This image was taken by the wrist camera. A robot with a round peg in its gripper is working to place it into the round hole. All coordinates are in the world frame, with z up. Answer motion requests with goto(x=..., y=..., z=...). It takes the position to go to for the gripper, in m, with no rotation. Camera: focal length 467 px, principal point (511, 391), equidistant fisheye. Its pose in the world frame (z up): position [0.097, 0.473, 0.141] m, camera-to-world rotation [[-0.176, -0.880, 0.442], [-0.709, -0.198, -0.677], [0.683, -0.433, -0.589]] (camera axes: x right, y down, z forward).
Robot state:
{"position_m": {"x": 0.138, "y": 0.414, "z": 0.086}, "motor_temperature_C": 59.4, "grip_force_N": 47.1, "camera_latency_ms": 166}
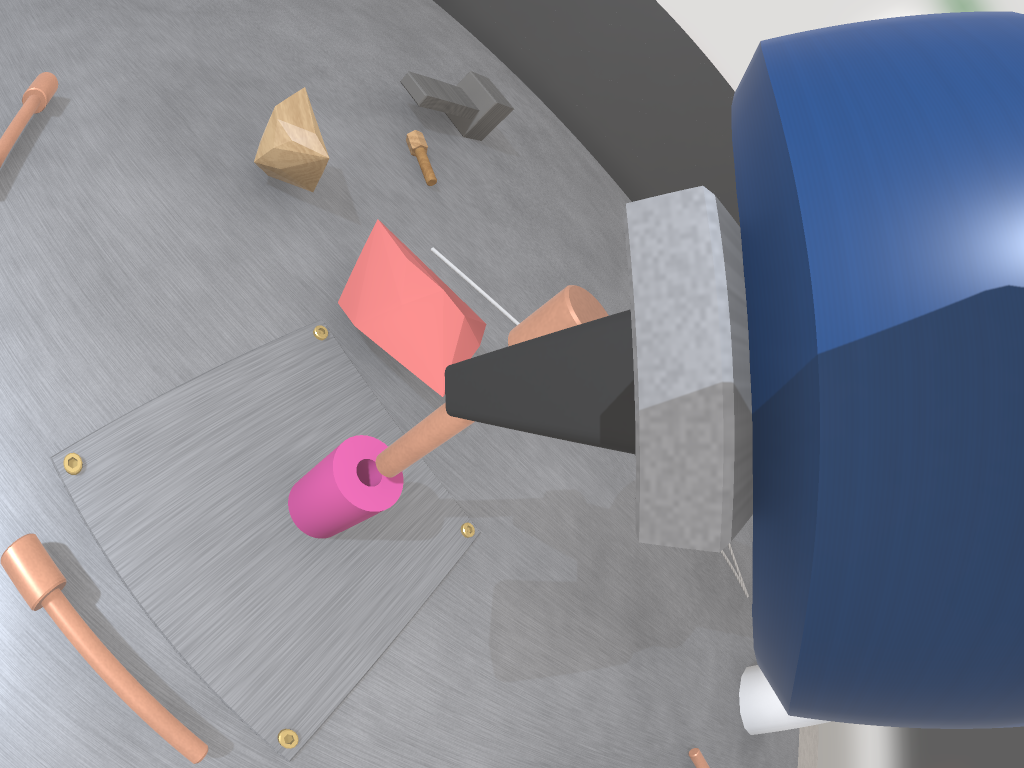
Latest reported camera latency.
166 ms
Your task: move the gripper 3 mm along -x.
goto(x=0.135, y=0.414, z=0.086)
